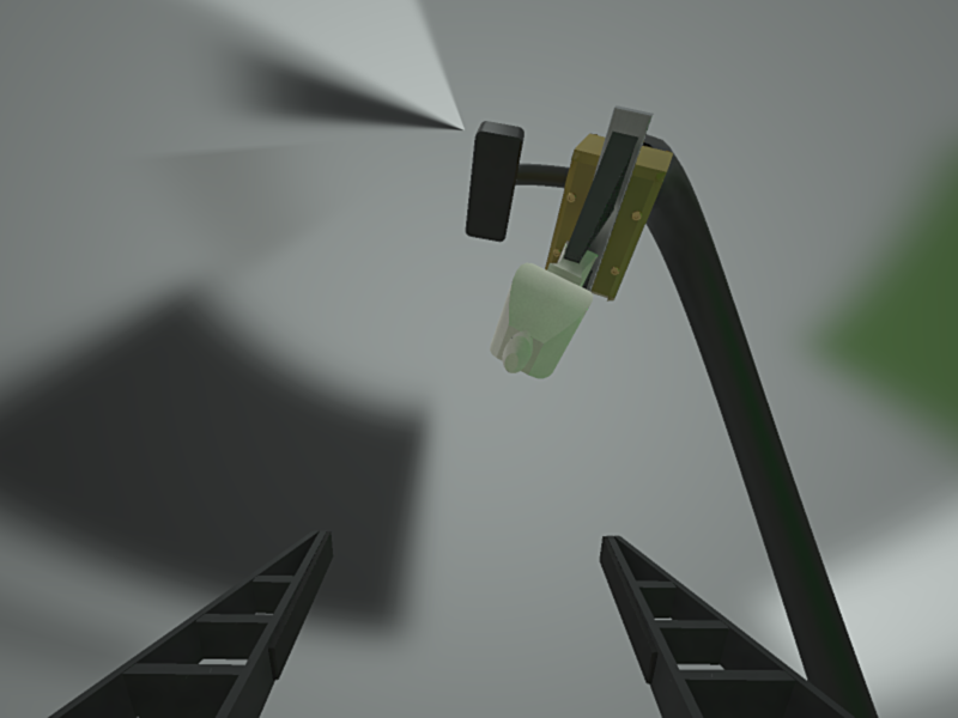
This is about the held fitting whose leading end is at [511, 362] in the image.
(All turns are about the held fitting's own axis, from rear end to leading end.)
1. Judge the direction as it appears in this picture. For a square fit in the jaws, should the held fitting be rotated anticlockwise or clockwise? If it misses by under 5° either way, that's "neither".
anticlockwise
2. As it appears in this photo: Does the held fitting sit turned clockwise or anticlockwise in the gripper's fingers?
clockwise
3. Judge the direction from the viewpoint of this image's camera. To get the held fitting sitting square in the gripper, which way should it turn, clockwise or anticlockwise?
anticlockwise
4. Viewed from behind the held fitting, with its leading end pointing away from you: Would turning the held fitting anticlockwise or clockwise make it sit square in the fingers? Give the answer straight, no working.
clockwise
